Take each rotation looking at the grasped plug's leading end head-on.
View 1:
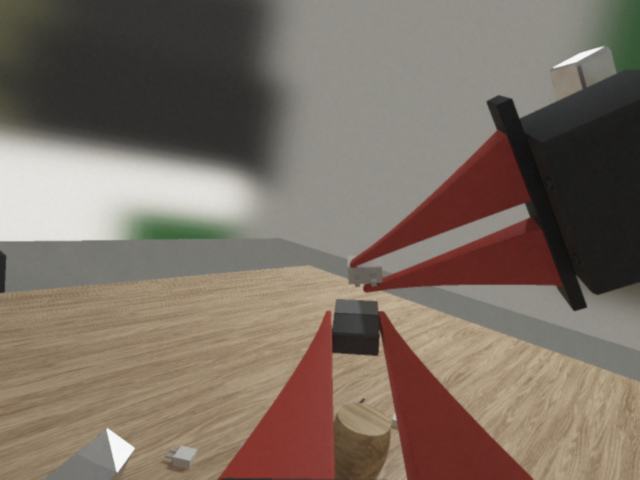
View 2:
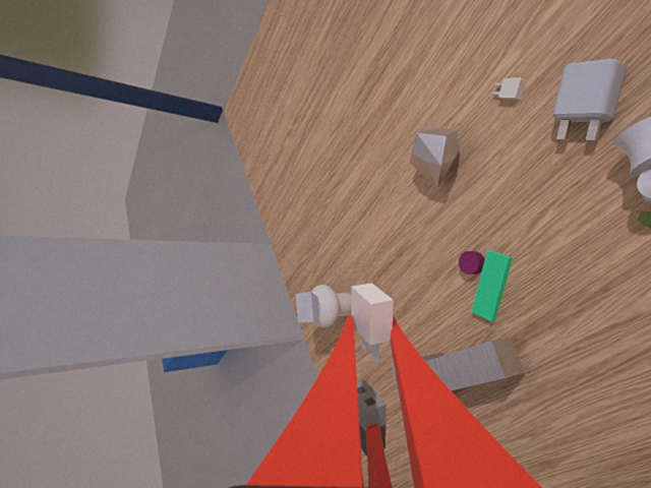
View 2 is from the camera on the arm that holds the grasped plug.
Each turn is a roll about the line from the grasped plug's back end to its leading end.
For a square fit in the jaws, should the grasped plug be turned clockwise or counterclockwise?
counterclockwise
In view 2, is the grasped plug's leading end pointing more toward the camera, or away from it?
away
